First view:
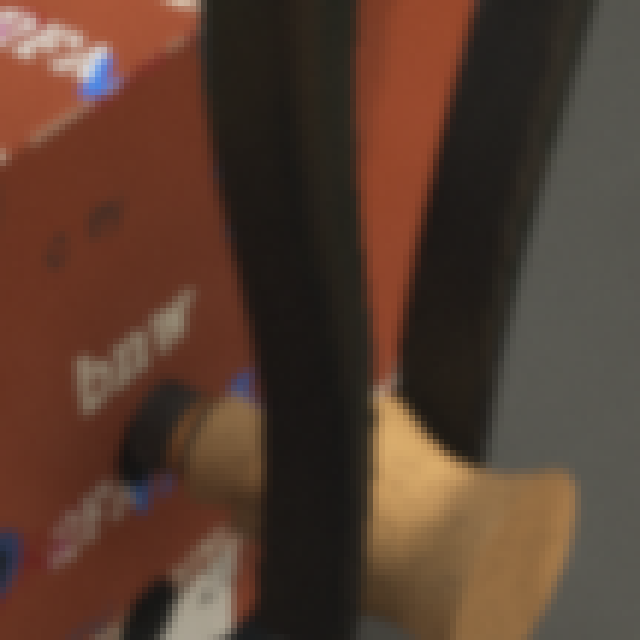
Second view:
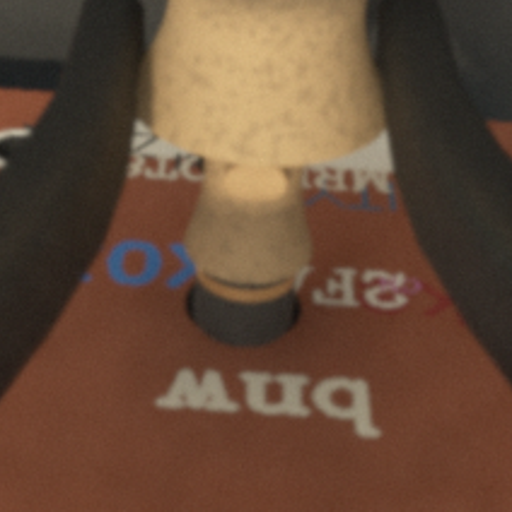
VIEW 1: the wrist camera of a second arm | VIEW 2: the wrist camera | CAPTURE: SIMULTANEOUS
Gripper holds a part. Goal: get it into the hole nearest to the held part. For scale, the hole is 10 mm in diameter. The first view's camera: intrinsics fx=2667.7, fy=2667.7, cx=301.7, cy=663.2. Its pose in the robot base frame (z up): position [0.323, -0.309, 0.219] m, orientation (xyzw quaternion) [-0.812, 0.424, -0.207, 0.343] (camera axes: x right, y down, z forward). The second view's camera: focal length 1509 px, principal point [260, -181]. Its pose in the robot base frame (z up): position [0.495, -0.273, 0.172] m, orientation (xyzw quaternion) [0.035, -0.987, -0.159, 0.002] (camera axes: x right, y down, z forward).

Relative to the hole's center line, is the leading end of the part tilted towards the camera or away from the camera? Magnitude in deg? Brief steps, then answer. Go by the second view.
Leading end at [242, 317]
30 mm back along its center line: [266, 13]
If it were straight, that would be at [266, 13]
The difference has a component of 0.0 px away from the camera
At about 5.24 px/mm, that's 0.0 / 5.24 = 0.0 mm
Its rear end leans asin(0.0 / 30) = 0° that way
=> 0 degrees

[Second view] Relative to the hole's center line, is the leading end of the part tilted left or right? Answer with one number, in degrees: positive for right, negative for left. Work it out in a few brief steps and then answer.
Leading end at [242, 317]
30 mm back along its center line: [266, 13]
If it were straight, that would be at [266, 13]
The difference has a component of 0.0 px left
At about 12.09 px/mm, that's 0.0 / 12.09 = 0.0 mm
Its rear end leans asin(0.0 / 30) = 0° that way
=> 0

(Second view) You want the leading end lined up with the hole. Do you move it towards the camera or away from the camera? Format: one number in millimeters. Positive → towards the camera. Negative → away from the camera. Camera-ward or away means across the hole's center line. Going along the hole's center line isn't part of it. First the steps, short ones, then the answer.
The second view: leading end at [242, 317], hole at [243, 304]
The first view: leading end at [154, 419], hole at [148, 439]
Let g be the gap along the axis, d the offset away from the second view's camera, and s the offset to the right in the second view
s ≈ 0.0 mm
In the second view it looks -1.1 mm out along the axis: 0.81 g + 0.59 d = -1.1
In the first view it looks -2.0 mm across the axis (down is positive): 0.74 d + 0.67 s = -2.0
Solving: g = 0.6 mm, d = -2.7 mm
=> -2.7
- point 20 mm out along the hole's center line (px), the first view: [317, 517]
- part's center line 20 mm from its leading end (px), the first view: [325, 497]
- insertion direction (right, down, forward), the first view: [-0.83, -0.40, 0.38]
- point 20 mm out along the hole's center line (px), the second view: [258, 110]
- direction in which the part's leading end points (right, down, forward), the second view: [-0.07, 0.95, 0.31]
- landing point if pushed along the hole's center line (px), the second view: [242, 323]
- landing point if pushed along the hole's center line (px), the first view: [148, 417]
